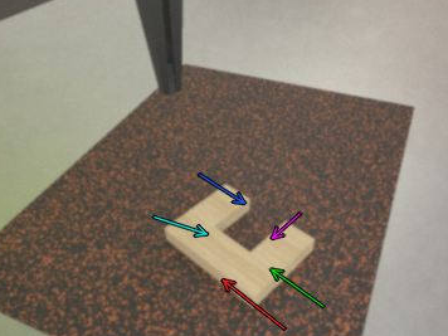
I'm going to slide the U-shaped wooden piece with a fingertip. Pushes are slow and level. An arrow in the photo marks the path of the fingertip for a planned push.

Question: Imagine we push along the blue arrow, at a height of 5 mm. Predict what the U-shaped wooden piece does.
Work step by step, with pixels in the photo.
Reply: The push goes from [199, 174] to [244, 203].
In the photo, it goes mostly right.
The center of mass is at [234, 242].
The push's line passes above the center of mass.
Pushing right, above the center of mass, turns it clockwise.
Answer: It slides, and turns clockwise by about 20° (seen from above).
